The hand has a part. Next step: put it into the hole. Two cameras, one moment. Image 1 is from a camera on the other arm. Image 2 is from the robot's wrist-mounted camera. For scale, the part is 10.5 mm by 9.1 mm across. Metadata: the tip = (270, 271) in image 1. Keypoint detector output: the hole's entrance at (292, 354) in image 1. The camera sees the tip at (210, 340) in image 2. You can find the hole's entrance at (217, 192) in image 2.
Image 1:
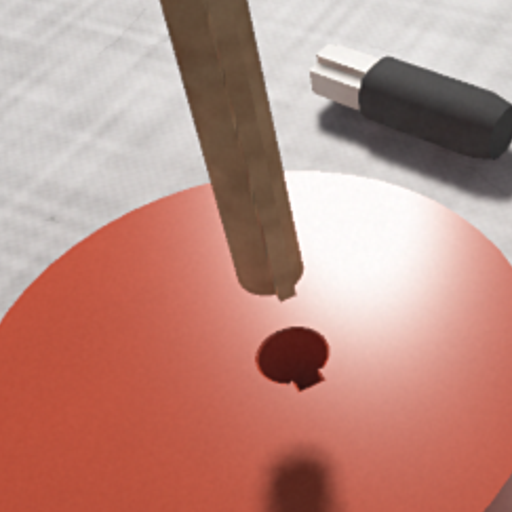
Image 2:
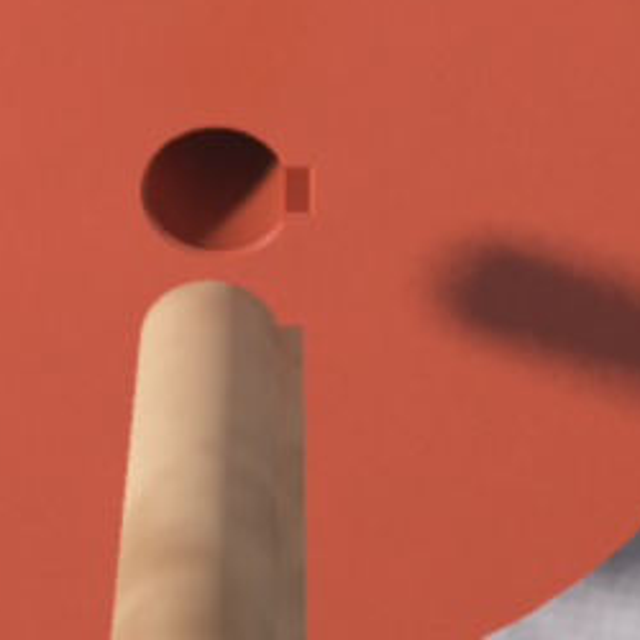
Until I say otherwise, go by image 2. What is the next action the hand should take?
It's lined up and straight, so push it straight in.
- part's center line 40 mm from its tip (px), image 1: (207, 15)
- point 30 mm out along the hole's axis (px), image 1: (256, 205)
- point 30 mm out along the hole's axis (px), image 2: (204, 451)
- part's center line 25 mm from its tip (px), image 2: (197, 600)
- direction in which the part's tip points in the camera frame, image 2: [0.00, -0.41, 0.91]
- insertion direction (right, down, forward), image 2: [0.00, -0.41, 0.91]
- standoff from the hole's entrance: 18.0 mm
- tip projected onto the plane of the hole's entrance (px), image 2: (218, 195)
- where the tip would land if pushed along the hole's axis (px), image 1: (291, 355)
